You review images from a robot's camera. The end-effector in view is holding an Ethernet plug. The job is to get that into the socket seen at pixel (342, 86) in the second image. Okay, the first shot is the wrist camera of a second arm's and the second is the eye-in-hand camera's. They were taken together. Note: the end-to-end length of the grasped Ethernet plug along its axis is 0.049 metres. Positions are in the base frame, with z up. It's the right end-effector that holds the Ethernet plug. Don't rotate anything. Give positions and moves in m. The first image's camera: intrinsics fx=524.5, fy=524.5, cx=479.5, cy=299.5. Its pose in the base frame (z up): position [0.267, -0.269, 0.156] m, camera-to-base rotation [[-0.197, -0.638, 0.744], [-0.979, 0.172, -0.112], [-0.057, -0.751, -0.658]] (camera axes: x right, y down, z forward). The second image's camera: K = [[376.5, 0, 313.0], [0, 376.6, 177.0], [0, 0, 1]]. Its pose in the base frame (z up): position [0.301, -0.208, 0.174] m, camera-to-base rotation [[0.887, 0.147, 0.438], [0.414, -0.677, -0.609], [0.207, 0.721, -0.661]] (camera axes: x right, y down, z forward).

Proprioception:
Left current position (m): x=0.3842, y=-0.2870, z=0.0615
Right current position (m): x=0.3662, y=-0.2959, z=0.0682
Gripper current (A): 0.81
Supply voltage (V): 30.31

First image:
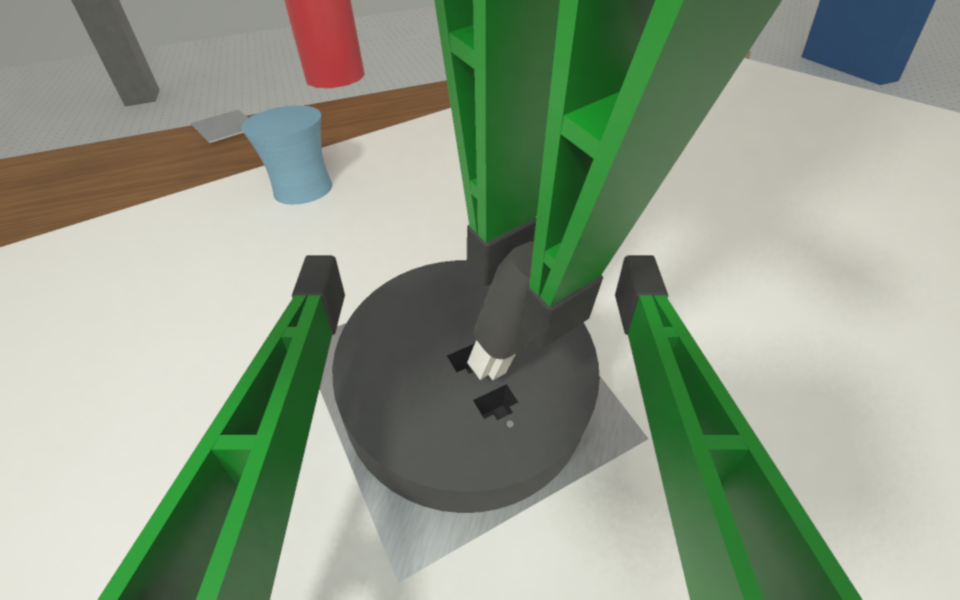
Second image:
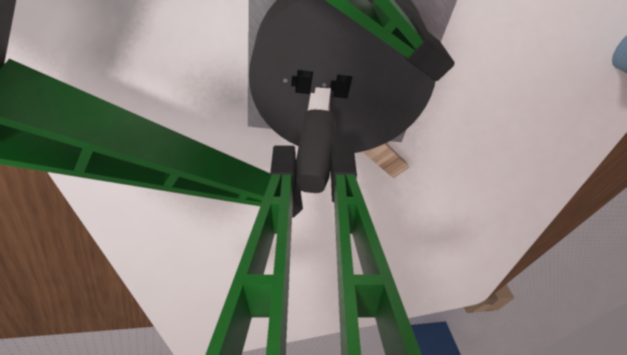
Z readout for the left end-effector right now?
0.0615
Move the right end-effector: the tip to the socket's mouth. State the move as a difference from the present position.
x=0.0093, y=0.0051, z=-0.0055
